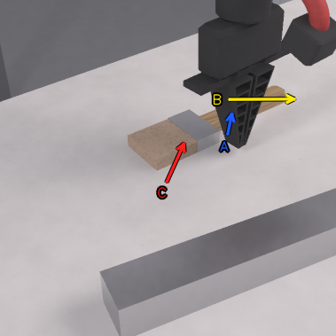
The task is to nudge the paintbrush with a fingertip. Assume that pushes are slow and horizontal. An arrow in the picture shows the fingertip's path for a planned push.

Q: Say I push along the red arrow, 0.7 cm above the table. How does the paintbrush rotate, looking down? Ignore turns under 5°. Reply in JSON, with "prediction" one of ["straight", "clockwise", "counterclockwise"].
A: {"prediction": "clockwise"}
